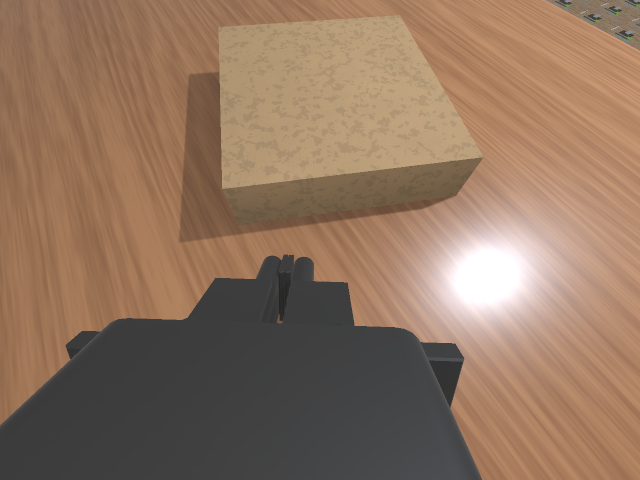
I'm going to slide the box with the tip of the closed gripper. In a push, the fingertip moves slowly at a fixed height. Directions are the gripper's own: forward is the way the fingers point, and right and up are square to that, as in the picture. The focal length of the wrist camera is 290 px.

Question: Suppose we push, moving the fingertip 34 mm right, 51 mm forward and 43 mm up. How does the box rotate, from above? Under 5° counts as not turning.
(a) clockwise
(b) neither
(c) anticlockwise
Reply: c

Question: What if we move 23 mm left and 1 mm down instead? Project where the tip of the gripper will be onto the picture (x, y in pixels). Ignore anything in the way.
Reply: (232, 278)
